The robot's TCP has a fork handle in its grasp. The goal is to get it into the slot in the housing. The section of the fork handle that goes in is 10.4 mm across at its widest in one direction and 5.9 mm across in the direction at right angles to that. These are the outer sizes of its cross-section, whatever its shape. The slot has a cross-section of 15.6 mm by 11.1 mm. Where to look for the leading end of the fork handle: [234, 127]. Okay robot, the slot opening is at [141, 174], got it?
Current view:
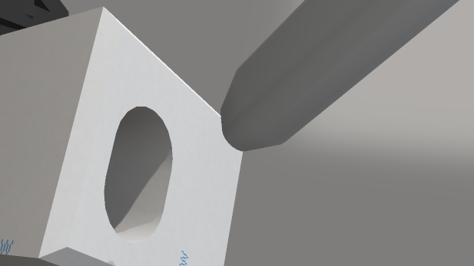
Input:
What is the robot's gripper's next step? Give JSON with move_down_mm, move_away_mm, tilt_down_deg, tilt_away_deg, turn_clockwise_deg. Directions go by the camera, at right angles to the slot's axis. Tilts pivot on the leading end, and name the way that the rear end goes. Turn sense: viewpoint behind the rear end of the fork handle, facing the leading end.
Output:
{"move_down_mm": 4.4, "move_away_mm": -2.7, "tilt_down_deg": 32, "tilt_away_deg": 11, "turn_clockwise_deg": -8}
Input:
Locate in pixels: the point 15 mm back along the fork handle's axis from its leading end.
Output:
[349, 22]
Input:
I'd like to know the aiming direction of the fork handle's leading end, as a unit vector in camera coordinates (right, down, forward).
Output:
[-0.51, 0.52, 0.69]
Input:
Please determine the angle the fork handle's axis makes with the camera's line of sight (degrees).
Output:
59°
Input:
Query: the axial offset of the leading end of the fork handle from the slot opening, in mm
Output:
10.4 mm
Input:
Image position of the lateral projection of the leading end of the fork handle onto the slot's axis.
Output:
[223, 171]
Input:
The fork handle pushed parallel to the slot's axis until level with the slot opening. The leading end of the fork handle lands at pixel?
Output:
[152, 134]
